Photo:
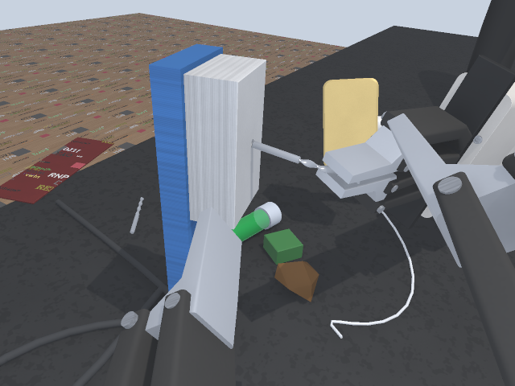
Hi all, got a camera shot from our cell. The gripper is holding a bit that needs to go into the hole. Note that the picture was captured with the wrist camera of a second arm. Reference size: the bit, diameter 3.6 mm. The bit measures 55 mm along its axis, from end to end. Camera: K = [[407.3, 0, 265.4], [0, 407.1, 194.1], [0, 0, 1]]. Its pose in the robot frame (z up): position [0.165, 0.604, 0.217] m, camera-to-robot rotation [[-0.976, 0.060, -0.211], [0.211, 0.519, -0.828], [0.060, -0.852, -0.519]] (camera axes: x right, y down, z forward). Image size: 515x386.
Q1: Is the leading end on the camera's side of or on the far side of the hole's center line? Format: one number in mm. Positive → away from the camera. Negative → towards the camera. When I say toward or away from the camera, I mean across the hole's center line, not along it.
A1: -0.7

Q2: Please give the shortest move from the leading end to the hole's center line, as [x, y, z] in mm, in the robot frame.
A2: [-0.3, -0.6, -0.2]

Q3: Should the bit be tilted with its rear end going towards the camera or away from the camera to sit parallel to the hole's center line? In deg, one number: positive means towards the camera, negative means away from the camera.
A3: 1

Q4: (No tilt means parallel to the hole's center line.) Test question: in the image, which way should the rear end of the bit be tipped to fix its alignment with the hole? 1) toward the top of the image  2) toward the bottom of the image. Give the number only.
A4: 1

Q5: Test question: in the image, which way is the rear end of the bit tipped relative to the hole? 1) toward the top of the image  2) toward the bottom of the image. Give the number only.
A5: 2

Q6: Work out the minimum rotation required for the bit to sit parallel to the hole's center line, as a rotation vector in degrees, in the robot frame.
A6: [4, 8, 3]

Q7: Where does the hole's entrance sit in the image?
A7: [252, 143]

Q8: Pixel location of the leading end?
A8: [252, 143]

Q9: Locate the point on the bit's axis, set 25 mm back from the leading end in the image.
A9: [300, 160]

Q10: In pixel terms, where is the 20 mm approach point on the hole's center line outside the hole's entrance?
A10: [291, 150]

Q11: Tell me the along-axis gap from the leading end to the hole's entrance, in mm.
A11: 0.4

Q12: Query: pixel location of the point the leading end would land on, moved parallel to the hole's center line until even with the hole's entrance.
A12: [252, 143]

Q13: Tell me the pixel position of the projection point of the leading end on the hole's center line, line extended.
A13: [253, 143]

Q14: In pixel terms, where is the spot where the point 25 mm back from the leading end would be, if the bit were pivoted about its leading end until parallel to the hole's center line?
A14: [302, 152]
